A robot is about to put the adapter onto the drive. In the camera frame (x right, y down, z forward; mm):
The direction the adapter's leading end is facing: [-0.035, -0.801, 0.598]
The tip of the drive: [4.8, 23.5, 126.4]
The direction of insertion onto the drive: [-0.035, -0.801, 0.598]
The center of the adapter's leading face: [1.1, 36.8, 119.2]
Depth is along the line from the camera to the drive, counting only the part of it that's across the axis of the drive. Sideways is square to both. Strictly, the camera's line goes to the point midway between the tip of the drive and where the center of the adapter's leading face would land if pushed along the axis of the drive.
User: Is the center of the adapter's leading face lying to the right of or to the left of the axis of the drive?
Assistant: Left

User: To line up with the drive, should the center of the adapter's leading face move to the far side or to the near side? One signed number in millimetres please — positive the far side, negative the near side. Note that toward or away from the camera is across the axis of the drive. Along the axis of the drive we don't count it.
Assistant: -2.0

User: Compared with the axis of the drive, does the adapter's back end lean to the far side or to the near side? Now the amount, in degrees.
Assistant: 0°
